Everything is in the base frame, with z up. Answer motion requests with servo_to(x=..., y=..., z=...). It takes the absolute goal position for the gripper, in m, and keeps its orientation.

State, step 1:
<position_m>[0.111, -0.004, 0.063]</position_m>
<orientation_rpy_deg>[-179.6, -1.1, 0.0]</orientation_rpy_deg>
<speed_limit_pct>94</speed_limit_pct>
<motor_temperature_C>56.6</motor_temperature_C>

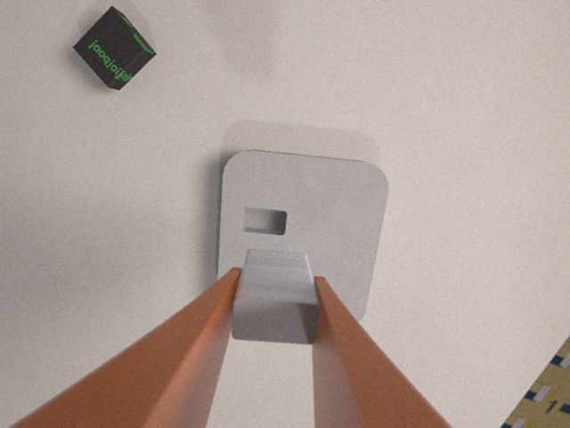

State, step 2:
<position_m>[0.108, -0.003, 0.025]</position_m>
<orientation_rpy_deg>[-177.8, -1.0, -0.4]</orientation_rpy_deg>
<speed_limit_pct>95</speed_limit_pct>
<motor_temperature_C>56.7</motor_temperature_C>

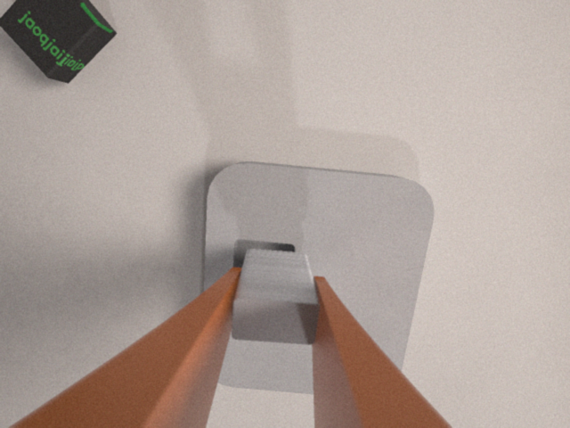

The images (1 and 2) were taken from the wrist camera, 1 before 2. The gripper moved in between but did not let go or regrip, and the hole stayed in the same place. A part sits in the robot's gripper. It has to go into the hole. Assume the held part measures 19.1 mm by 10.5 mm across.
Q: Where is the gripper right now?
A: [0.108, -0.003, 0.025]
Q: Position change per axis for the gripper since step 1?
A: [-0.003, 0.001, -0.038]
